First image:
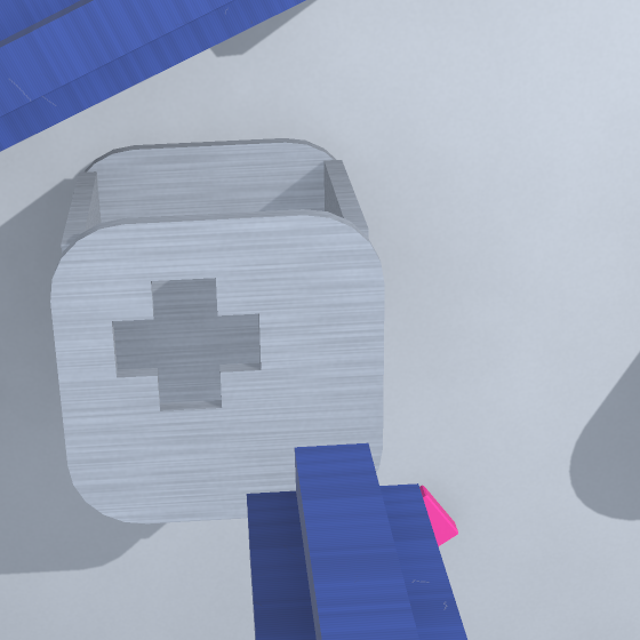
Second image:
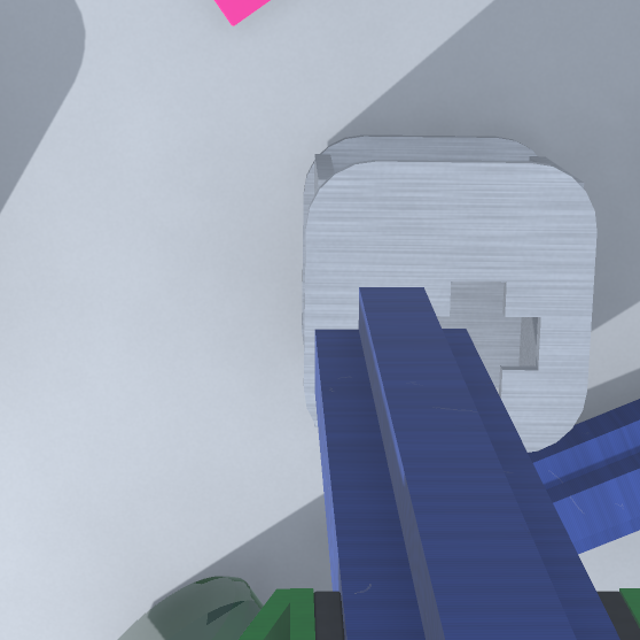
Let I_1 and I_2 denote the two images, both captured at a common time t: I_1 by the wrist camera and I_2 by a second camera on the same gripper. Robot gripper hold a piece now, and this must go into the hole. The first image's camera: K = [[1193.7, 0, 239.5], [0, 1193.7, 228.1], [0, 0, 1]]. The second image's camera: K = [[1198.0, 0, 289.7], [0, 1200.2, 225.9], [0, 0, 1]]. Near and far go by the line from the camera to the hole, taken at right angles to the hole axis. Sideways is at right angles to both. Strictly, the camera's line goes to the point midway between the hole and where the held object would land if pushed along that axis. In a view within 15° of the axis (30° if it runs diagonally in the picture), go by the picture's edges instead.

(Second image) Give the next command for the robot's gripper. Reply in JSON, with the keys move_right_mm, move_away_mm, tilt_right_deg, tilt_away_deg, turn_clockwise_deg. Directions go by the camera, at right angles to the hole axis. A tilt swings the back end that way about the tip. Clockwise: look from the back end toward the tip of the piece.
{"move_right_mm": 13.0, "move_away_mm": 13.8, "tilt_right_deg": 0, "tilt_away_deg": -2, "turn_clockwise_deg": 1}
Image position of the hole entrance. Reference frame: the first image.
[187, 346]
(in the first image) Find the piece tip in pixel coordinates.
[333, 519]
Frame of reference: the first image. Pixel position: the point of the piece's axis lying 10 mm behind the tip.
[342, 569]
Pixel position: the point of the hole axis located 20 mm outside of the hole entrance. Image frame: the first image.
[187, 417]
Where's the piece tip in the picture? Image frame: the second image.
[390, 359]
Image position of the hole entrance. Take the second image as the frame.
[476, 343]
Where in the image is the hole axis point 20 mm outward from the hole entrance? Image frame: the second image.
[496, 381]
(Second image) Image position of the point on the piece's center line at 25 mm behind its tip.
[409, 430]
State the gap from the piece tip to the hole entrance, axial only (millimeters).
33.4
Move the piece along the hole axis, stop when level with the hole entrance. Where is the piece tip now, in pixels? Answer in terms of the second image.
[373, 298]
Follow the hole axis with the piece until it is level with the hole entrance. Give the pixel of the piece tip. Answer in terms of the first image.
[307, 385]
